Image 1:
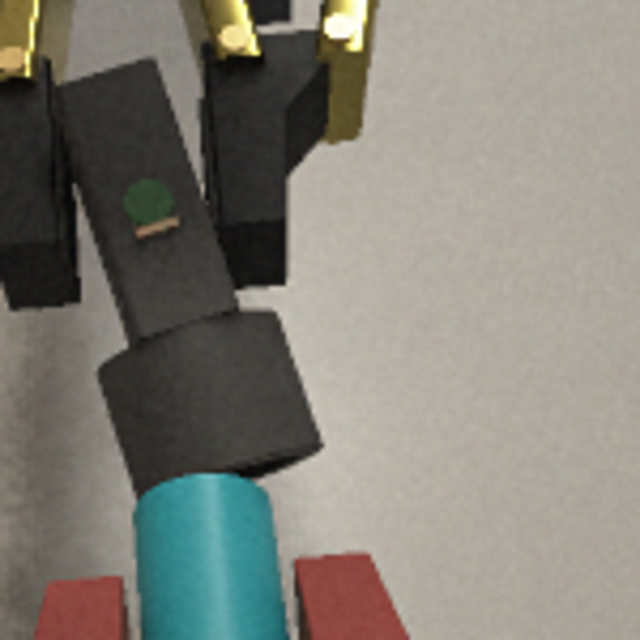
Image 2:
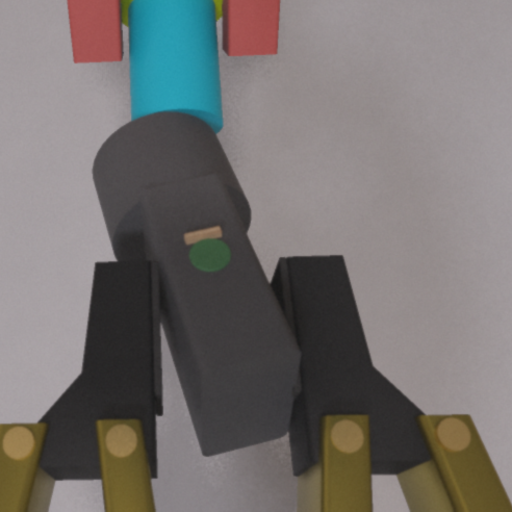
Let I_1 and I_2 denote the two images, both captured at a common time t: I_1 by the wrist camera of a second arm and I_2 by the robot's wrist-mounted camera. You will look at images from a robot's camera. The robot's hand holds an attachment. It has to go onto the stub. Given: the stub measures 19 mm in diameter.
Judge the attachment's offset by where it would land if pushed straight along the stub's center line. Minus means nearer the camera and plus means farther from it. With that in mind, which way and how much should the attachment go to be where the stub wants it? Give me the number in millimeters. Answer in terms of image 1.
-2.6 mm
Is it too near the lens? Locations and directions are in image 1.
No
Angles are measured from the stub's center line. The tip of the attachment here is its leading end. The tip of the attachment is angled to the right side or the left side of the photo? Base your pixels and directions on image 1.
It is angled to the right side.
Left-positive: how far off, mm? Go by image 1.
-4.6 mm
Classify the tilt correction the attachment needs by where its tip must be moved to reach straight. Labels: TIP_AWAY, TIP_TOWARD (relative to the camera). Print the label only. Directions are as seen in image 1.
TIP_TOWARD
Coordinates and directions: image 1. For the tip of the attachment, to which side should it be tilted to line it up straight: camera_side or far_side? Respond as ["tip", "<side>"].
["tip", "camera_side"]
